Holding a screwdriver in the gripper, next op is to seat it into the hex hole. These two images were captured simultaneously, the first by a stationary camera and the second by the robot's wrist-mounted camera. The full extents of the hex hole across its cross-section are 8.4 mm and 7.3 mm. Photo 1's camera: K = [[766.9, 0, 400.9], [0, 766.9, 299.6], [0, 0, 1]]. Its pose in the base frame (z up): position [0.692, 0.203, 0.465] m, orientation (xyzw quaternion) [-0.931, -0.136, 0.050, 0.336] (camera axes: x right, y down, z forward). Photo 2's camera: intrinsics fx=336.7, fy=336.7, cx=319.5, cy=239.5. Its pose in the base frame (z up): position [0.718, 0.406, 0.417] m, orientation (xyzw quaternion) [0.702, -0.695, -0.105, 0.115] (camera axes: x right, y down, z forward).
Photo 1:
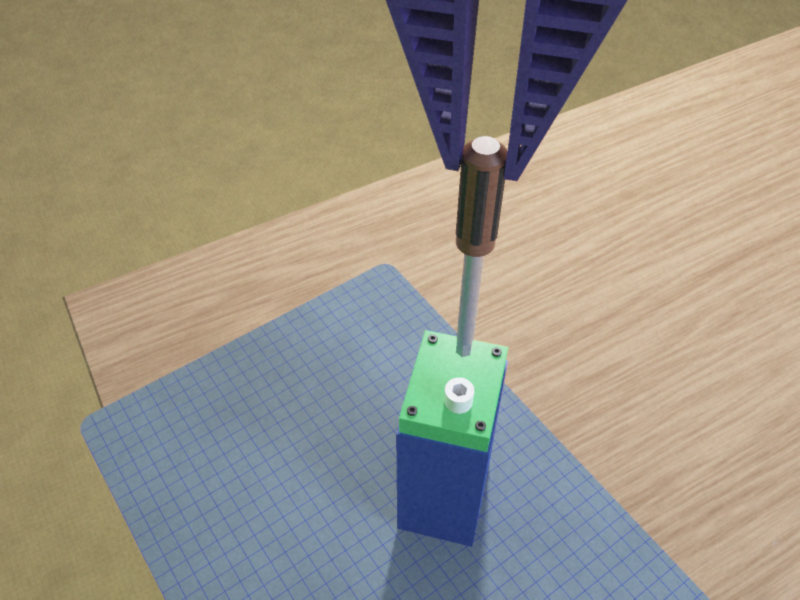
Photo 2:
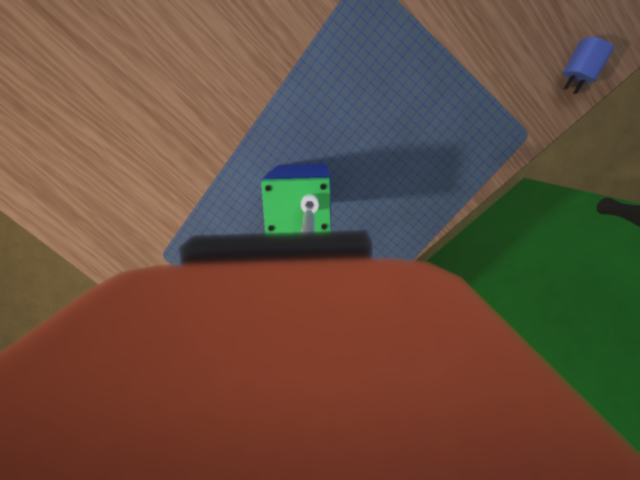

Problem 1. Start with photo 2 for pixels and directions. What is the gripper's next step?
It's lined up and straight, so guide it straight in.
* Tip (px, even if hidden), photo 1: [463, 351]
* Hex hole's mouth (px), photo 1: [459, 389]
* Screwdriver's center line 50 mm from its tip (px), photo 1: [471, 281]
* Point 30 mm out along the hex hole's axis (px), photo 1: [463, 354]
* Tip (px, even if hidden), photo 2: [308, 214]
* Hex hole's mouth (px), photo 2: [309, 205]
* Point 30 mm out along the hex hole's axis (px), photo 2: [309, 213]
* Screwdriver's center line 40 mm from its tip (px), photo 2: [308, 229]
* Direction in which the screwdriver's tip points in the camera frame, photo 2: [-0.02, -0.30, 0.95]
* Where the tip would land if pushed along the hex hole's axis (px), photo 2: [309, 205]
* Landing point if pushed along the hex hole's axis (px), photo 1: [459, 389]
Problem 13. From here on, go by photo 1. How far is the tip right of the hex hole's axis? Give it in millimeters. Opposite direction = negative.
0.0
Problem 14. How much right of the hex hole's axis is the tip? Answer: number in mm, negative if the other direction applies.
0.0
